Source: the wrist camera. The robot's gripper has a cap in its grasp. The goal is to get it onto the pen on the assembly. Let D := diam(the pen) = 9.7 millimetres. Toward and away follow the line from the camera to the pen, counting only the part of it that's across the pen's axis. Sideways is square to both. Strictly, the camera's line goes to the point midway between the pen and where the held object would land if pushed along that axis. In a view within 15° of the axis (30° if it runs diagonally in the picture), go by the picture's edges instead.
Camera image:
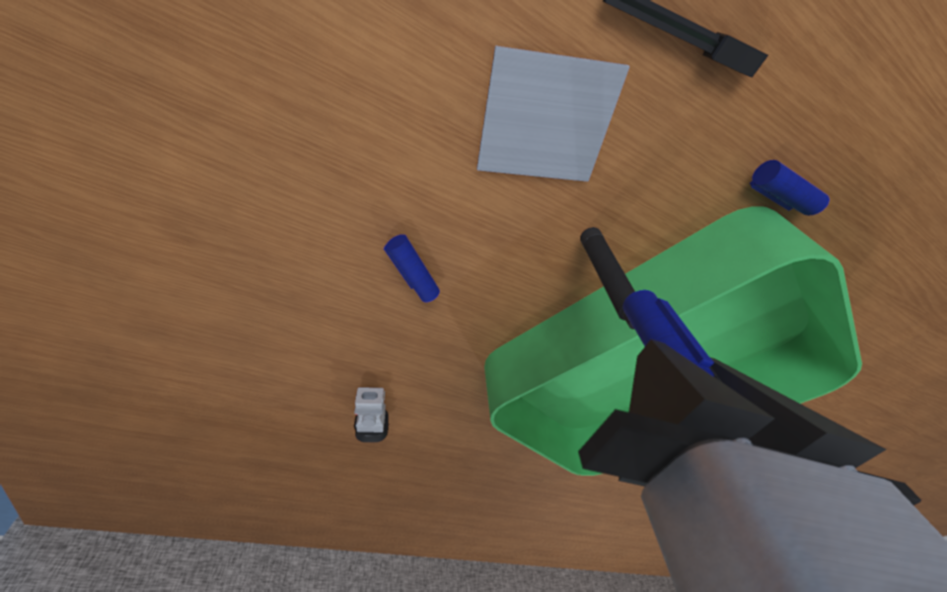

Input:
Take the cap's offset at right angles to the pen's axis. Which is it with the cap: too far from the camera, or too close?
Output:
Too close to the camera, 21.4 mm.

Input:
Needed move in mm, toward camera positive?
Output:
-21.4 mm

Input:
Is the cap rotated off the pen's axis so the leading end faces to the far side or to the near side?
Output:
far side

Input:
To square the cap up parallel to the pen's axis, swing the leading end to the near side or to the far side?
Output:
near side
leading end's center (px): [639, 303]
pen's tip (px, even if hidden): [641, 331]
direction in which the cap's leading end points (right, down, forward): [0.00, -0.57, 0.82]
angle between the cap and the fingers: 0°
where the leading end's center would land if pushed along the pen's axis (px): [638, 301]
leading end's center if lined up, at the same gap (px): [642, 333]
